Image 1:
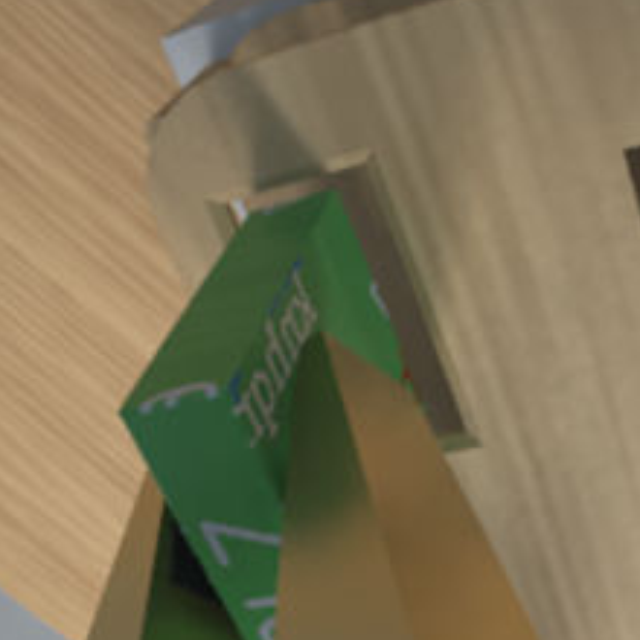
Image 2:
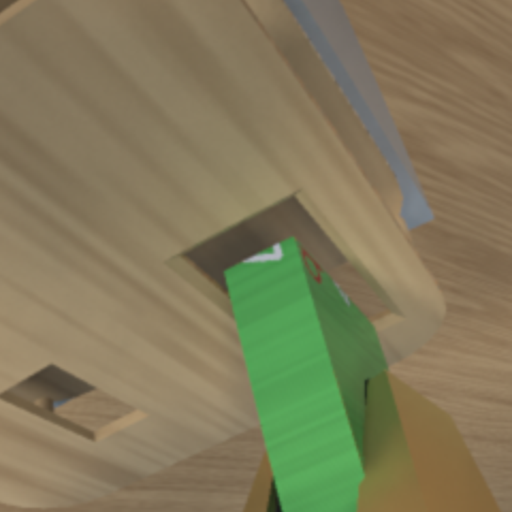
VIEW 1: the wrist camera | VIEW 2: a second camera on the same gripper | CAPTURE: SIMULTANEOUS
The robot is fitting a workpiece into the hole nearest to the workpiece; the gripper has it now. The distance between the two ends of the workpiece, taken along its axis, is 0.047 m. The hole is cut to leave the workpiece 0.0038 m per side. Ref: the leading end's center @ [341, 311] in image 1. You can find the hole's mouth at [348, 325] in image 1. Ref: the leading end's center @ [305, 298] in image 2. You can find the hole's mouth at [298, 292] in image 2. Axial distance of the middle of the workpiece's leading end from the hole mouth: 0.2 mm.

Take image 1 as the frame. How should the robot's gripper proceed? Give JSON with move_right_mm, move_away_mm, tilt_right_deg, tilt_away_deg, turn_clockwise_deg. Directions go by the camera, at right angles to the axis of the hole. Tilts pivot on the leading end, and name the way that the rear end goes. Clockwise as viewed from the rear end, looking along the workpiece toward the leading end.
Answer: {"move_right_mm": 1.7, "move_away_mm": 1.6, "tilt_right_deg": 0, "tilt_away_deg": 0, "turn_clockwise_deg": 0}

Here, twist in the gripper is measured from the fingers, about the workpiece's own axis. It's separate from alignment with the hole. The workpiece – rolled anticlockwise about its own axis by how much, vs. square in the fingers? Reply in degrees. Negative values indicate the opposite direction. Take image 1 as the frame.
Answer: -20
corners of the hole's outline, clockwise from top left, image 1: [221, 207], [362, 166], [466, 437], [336, 462]
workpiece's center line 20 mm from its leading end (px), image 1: [306, 393]
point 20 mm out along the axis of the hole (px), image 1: [315, 408]
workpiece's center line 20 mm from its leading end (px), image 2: [335, 400]
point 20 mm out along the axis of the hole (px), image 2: [327, 395]
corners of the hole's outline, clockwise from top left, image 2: [180, 262], [296, 201], [393, 318], [299, 361]
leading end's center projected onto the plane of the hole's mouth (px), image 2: [305, 297]
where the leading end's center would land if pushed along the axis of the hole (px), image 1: [341, 311]

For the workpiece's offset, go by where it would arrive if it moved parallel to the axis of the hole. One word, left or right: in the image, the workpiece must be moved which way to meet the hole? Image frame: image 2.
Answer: left
